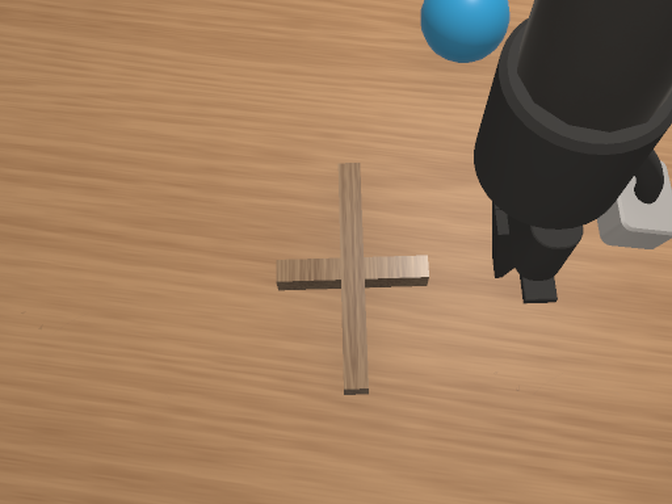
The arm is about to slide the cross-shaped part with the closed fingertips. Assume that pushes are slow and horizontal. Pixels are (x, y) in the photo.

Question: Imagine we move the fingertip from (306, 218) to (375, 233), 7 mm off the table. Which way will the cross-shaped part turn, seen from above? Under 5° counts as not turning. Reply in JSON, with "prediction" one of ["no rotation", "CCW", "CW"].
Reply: {"prediction": "CW"}
